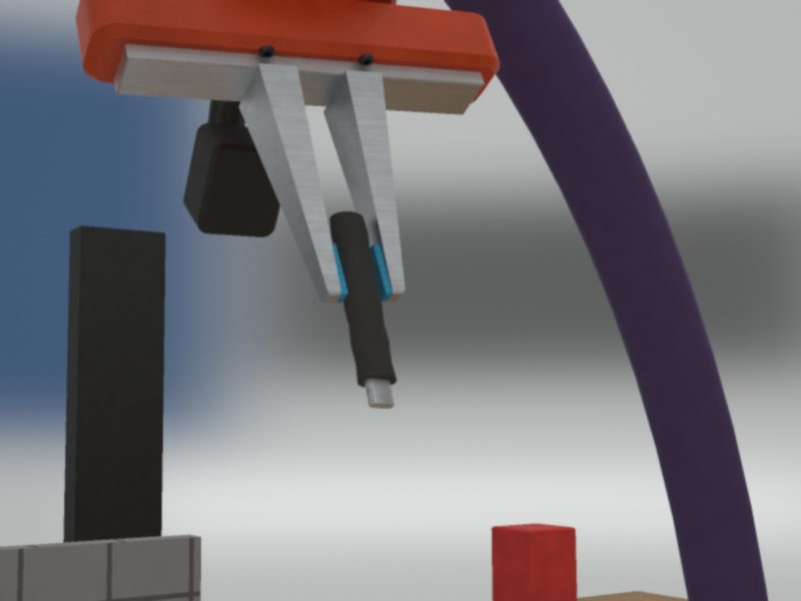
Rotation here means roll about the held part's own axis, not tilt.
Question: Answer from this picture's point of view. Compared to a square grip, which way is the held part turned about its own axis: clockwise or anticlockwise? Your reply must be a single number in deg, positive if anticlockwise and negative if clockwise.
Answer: -9
